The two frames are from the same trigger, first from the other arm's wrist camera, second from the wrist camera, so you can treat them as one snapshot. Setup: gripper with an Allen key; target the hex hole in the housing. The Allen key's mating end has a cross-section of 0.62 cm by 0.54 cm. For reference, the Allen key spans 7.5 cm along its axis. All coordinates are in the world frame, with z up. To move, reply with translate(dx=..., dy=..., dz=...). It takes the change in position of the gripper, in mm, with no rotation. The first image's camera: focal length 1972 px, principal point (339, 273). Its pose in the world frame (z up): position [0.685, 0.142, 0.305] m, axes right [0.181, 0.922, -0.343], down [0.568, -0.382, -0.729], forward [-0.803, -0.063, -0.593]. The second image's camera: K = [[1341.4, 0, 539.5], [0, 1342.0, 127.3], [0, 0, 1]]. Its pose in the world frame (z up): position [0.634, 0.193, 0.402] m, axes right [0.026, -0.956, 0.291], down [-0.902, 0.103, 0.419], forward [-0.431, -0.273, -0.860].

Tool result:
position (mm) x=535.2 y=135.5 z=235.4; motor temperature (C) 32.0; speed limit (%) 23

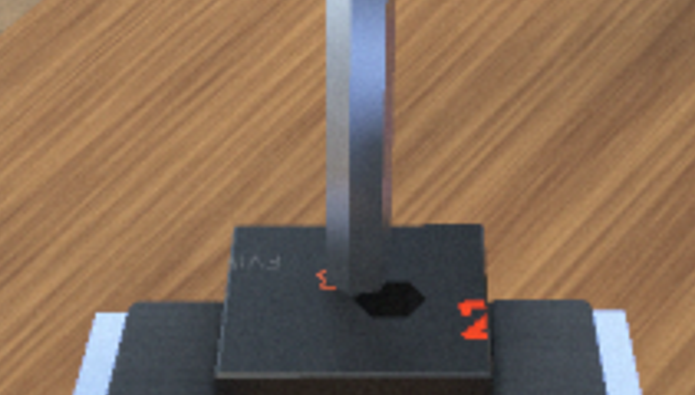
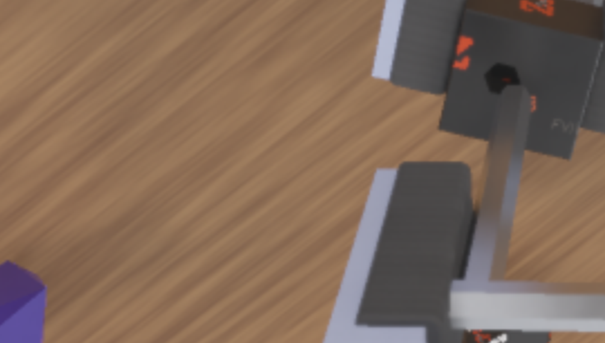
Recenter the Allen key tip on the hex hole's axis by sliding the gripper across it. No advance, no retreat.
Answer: translate(dx=3.5, dy=2.3, dz=-0.8)

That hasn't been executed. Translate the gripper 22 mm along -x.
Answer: translate(dx=-22.0, dy=0.0, dz=0.0)

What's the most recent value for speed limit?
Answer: 23%
